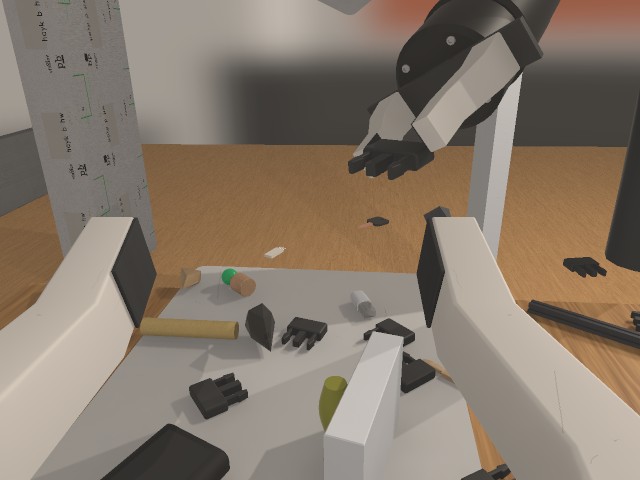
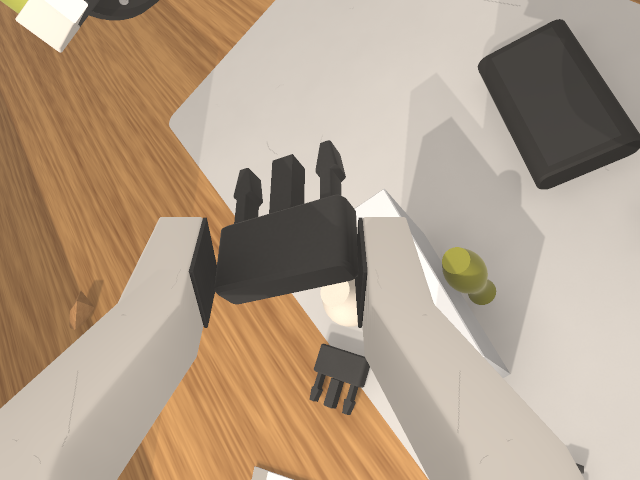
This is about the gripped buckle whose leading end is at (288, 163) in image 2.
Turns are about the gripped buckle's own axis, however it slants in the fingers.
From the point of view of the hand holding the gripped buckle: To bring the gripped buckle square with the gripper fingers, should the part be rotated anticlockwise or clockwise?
Clockwise
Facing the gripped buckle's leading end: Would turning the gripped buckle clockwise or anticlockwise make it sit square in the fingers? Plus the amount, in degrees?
26.5 degrees anticlockwise
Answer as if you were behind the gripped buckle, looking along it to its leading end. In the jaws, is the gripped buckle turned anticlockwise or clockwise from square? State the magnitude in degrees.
26.5 degrees anticlockwise
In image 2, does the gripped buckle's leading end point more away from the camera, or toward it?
Away
